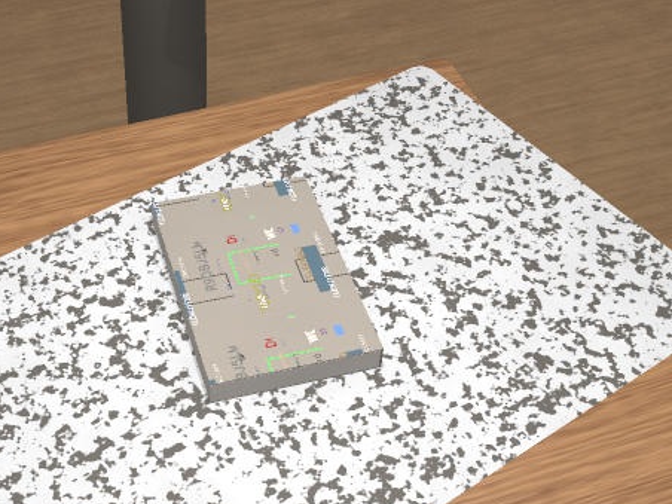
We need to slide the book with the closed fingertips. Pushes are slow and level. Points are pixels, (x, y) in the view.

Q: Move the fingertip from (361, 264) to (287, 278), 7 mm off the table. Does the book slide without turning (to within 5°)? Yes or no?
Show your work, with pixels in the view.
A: In the view, it goes mostly left.
The center of mass is at (261, 281).
The push's line passes through the center of mass.
Pushing left, through the center of mass, slides it with almost no turn.
Answer: Yes
